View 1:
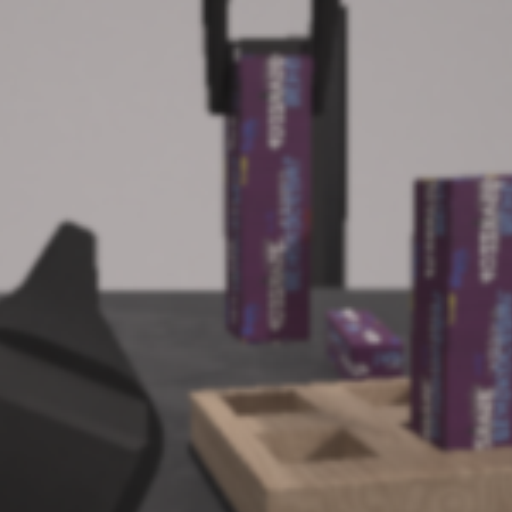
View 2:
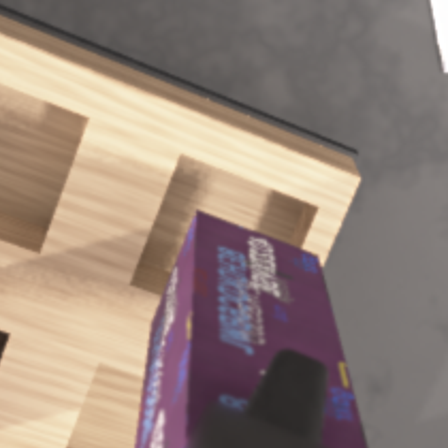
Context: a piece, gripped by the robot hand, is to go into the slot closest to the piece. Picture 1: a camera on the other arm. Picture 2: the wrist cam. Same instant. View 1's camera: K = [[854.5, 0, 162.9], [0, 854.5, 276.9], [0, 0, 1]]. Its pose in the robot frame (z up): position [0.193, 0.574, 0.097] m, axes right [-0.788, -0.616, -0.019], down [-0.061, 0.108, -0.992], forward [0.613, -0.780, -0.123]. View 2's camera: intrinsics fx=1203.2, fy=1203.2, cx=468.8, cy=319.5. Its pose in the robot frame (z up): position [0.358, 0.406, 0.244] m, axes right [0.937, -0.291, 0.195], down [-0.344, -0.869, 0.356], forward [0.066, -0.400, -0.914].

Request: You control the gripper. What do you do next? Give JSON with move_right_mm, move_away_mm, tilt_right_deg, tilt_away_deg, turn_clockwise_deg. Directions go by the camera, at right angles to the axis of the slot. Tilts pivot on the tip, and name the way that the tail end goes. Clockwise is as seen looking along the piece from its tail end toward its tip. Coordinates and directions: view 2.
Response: {"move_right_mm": -1.5, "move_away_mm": -0.9, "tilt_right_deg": 0, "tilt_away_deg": 0, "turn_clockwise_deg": 0}
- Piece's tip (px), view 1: (266, 337)
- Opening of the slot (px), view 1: (267, 402)
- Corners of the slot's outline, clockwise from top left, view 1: (216, 394), (294, 389), (322, 411), (237, 416)
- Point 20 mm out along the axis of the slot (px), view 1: (267, 341)
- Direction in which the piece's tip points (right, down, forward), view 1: [0.02, 0.99, 0.12]
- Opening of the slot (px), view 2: (224, 245)
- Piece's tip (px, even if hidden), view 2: (234, 287)
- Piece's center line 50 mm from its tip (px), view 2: (240, 410)
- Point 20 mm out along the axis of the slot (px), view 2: (225, 280)
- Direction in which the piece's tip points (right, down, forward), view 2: [-0.19, -0.36, 0.91]
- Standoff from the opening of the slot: 2.13 cm
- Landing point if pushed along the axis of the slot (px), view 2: (233, 250)
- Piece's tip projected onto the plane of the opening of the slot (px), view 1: (266, 401)
